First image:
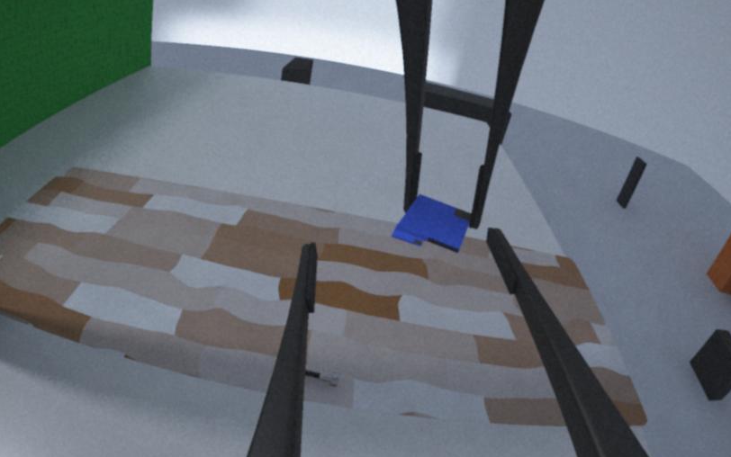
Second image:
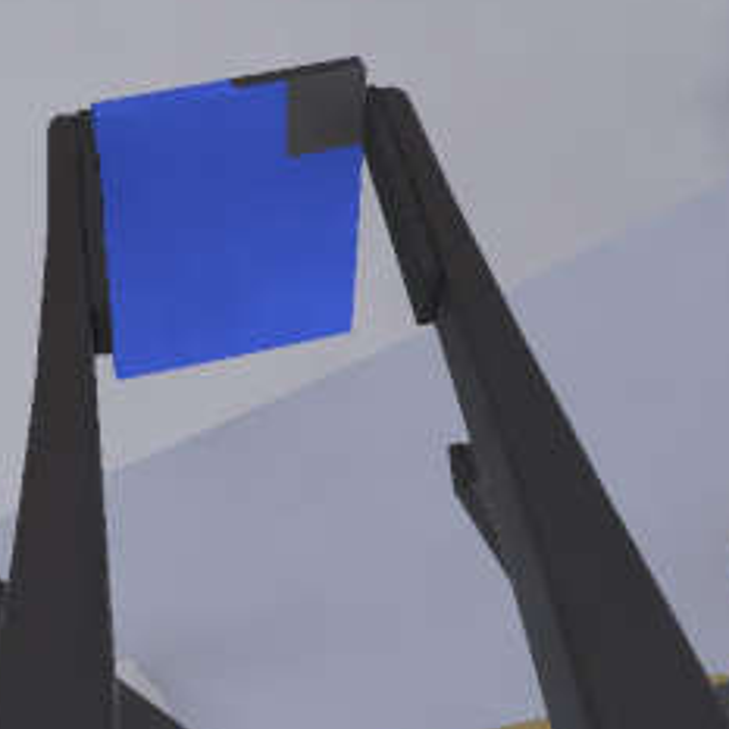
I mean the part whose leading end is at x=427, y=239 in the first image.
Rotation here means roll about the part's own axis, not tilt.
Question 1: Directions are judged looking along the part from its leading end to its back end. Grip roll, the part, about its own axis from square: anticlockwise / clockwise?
clockwise

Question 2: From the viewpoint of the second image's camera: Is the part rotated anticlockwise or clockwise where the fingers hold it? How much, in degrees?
9.0 degrees anticlockwise

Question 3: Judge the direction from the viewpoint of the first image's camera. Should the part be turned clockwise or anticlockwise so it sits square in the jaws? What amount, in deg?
9.0 degrees anticlockwise

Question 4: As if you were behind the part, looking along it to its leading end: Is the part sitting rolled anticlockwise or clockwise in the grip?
anticlockwise
